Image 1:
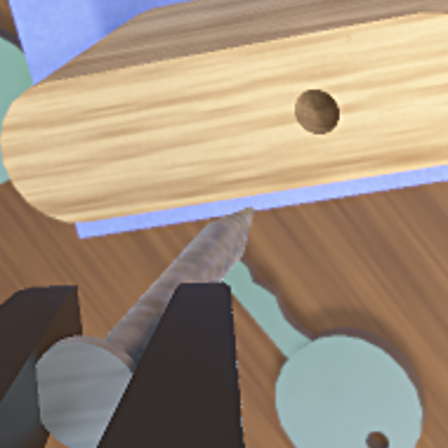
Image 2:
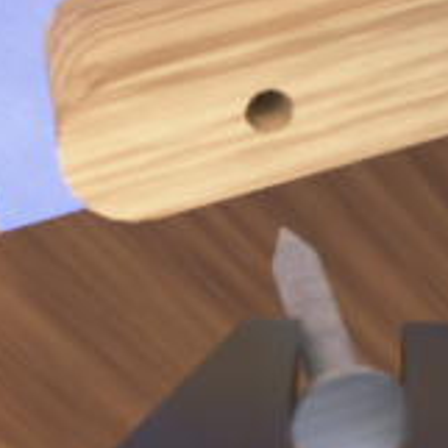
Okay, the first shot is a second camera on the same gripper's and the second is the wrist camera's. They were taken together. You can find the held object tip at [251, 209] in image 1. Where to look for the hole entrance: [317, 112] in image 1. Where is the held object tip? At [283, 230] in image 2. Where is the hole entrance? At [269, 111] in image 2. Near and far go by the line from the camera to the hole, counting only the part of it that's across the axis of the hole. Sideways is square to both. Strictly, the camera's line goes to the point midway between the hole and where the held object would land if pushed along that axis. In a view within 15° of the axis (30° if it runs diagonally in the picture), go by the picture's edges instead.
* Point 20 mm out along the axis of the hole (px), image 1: [246, 184]
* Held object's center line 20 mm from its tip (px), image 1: [160, 313]
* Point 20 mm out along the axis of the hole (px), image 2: [302, 200]
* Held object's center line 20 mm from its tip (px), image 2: [321, 338]
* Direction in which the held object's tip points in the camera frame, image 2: [-0.22, -0.44, 0.87]
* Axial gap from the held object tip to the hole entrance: 25.4 mm
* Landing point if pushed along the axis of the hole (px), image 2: [244, 113]
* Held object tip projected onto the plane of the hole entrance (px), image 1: [340, 113]
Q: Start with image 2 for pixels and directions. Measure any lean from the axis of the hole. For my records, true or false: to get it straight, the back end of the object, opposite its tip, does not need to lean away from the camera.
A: False
